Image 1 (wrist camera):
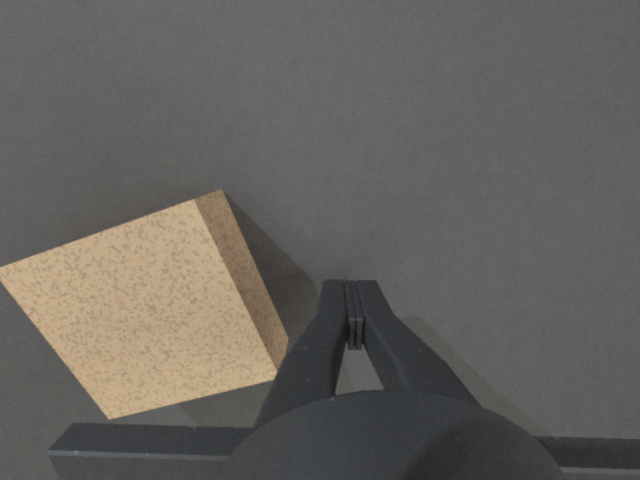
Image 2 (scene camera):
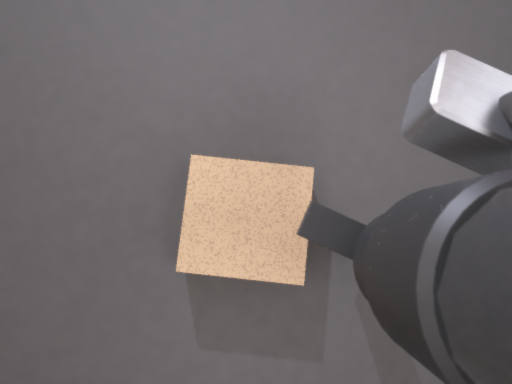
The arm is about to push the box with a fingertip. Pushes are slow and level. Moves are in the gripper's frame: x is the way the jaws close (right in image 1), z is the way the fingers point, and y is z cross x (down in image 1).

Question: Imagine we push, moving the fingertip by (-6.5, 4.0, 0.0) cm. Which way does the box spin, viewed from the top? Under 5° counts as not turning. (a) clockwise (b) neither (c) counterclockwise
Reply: a

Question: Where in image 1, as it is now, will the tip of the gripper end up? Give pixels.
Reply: (221, 360)

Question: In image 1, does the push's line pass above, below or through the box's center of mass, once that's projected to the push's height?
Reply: Below it

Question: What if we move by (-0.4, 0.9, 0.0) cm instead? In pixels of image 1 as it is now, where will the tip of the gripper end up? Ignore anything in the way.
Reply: (340, 309)

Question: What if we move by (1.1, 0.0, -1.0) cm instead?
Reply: (377, 305)

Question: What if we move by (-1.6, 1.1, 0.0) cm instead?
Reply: (315, 312)

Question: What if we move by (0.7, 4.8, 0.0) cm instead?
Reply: (360, 374)
